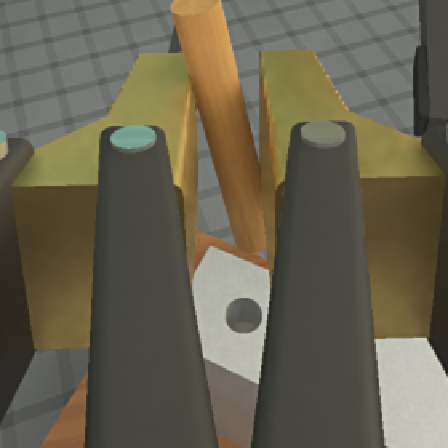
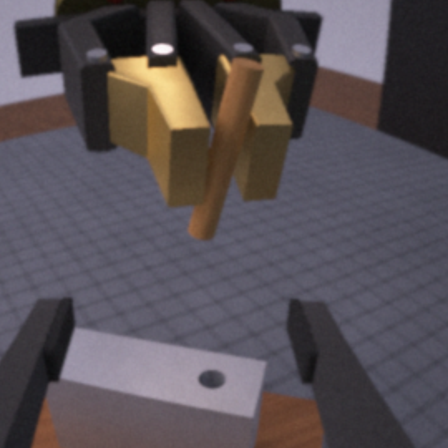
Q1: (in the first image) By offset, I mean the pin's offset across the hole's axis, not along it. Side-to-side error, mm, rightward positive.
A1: 2 mm
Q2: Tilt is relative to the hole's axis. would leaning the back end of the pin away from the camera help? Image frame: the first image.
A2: no
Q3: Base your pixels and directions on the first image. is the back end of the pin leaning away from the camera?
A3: yes
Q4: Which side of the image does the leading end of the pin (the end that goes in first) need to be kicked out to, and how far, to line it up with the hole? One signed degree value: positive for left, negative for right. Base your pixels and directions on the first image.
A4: 10.9°
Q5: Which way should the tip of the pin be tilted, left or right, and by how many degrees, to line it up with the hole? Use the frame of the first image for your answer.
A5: Left, 10.9 degrees
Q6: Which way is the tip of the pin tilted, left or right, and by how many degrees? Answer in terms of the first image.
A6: Right, 10.9 degrees
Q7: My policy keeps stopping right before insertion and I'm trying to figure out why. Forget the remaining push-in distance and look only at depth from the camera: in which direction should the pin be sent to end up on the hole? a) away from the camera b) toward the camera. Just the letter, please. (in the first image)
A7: a
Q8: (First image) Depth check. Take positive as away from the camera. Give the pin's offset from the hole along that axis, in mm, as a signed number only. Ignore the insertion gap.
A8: -8
